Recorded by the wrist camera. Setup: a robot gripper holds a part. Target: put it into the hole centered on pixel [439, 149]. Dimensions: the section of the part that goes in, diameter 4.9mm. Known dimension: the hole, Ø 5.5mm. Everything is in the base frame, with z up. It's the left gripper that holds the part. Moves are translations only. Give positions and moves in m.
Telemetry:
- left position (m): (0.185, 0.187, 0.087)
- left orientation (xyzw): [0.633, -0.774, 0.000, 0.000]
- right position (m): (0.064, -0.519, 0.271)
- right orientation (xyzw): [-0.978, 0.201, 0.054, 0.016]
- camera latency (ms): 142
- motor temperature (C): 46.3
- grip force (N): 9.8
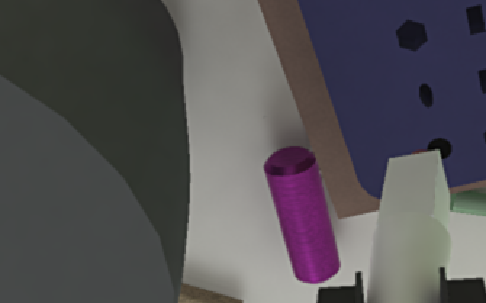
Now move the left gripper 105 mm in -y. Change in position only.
(0.000, -0.105, 0.000)
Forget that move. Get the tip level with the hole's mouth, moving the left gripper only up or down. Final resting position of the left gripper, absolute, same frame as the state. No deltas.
(0.185, 0.187, 0.063)
